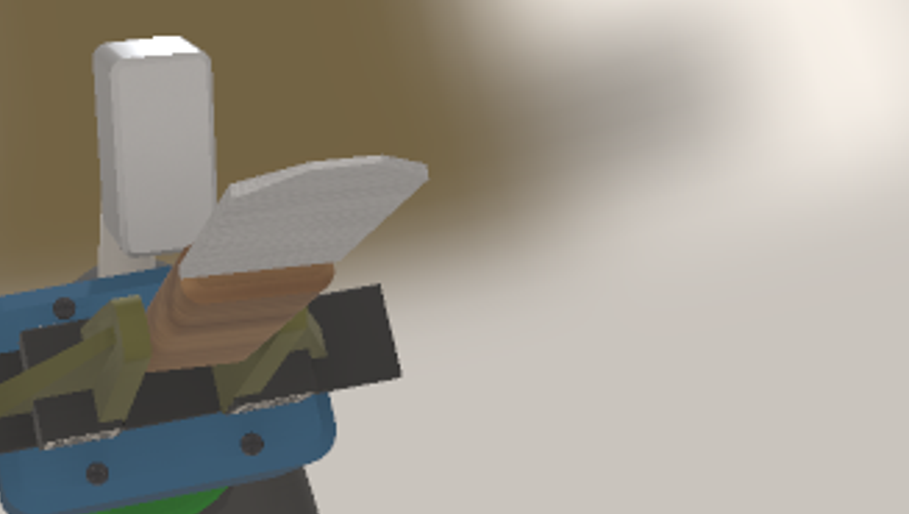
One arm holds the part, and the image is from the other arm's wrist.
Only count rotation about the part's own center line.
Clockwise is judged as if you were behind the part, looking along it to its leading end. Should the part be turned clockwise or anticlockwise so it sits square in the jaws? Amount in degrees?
Clockwise, 4°

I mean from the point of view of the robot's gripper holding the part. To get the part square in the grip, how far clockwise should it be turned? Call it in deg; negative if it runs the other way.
4

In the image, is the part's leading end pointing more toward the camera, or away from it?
Toward

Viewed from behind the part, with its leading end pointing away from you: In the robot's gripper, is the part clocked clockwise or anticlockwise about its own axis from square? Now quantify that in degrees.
Anticlockwise, 4°

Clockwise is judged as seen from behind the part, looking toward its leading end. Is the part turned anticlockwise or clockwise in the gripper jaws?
Anticlockwise
